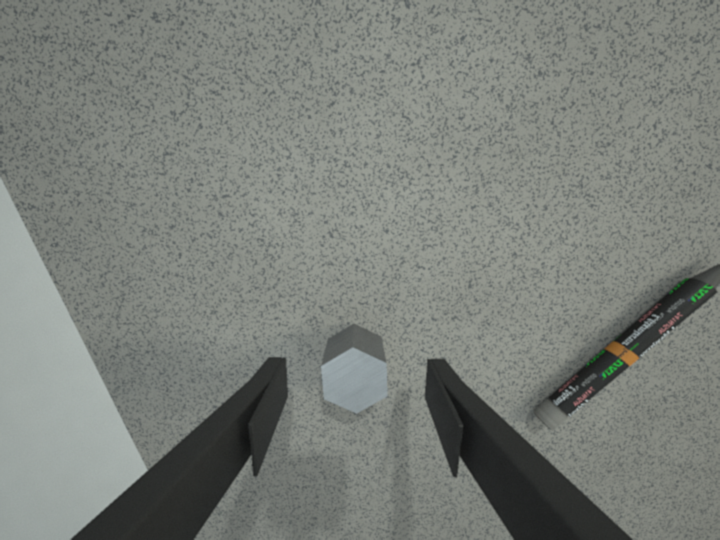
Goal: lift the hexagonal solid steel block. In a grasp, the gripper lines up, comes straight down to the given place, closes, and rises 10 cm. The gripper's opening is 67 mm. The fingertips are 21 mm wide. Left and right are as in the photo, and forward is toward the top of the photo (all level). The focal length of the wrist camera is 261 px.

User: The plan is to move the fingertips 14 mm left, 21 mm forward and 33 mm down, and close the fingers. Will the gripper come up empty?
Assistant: Yes.

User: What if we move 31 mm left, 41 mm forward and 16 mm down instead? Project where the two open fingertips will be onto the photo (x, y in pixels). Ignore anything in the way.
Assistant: (230, 286) and (362, 288)

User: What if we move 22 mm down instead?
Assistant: (297, 353) and (416, 354)

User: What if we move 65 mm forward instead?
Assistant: (278, 241) and (433, 243)

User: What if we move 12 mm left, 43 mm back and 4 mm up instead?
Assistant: (265, 458) and (399, 459)

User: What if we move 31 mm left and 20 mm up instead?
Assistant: (198, 406) and (362, 408)

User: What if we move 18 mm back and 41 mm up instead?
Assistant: (258, 497) and (452, 497)
